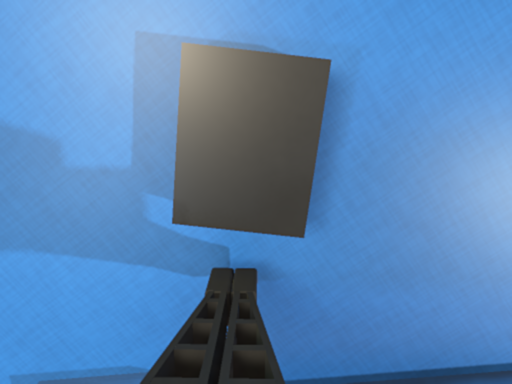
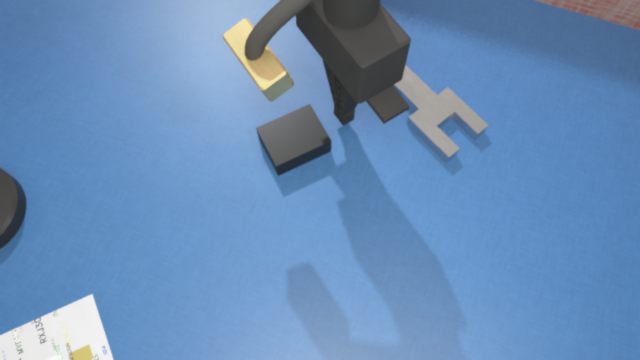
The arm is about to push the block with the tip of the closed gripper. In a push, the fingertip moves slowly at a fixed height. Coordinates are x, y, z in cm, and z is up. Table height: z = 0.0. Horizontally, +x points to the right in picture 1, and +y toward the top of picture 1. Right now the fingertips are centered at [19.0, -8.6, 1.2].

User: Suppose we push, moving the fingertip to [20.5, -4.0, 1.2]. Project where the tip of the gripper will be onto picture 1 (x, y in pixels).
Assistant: [276, 164]

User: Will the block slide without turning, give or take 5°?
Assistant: No

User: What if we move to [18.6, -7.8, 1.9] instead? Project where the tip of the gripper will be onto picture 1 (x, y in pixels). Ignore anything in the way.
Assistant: [223, 272]

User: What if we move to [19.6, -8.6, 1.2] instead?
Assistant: [250, 283]

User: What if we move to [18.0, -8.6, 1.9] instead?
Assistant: [207, 291]

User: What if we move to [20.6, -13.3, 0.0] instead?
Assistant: [274, 364]
